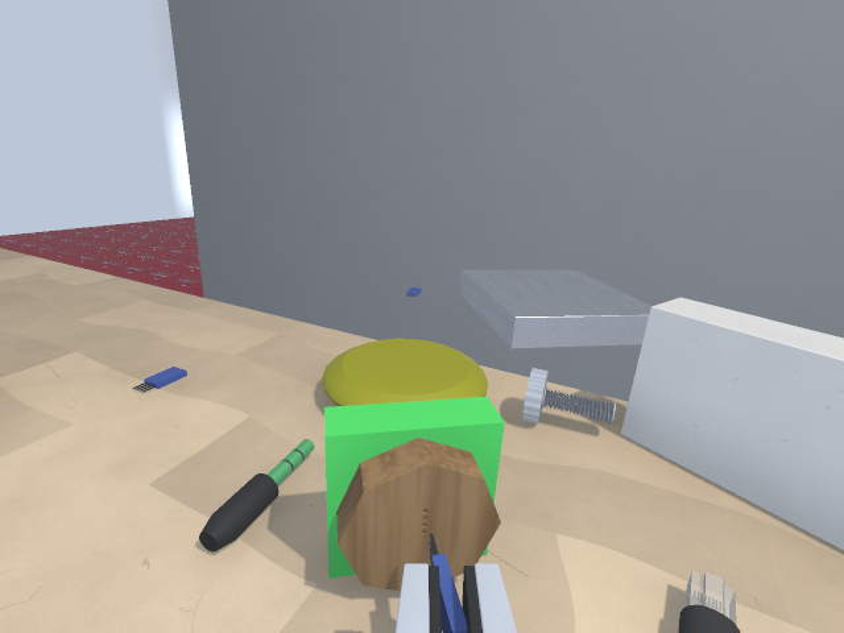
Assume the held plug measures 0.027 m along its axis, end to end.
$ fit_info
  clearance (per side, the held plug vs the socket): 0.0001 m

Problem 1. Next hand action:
Roll the held plug 3° clockwise, as seen from its rear end. Then slide it straight in.
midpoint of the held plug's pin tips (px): [431, 545]
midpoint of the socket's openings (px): [424, 521]
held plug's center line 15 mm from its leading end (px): [445, 596]
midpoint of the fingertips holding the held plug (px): [450, 598]
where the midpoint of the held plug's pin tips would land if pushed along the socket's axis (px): [424, 521]
